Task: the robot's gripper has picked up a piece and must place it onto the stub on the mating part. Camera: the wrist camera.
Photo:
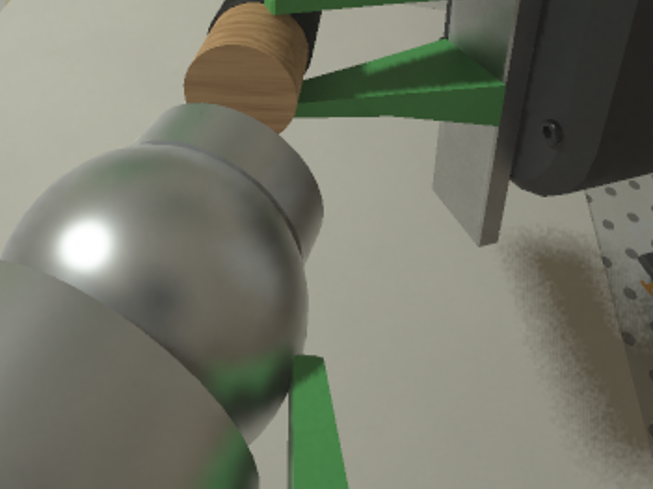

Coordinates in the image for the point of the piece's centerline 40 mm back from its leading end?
(31, 484)

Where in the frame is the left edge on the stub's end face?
(185, 75)

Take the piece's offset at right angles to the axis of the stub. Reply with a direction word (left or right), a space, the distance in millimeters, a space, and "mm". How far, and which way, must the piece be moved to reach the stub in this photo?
left 3.4 mm

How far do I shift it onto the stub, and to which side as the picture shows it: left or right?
3.4 mm to the left

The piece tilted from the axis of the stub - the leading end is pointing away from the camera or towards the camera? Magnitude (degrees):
towards, 8°

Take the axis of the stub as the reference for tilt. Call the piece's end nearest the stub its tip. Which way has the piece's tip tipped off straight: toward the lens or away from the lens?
Toward the lens, by 8°.

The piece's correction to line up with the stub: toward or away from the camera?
Toward

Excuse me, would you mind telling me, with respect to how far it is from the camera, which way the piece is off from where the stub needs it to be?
Too far from the camera

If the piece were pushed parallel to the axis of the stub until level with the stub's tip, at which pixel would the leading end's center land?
(256, 107)

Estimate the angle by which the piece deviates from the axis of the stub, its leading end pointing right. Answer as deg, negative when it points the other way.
11

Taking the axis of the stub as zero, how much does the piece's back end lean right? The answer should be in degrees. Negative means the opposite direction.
-11

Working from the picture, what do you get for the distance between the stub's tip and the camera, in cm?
9.8 cm

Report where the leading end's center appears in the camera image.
(230, 183)

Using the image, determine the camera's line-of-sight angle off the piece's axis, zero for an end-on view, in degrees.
52°

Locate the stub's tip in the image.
(239, 96)

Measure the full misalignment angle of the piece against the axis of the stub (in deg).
14°
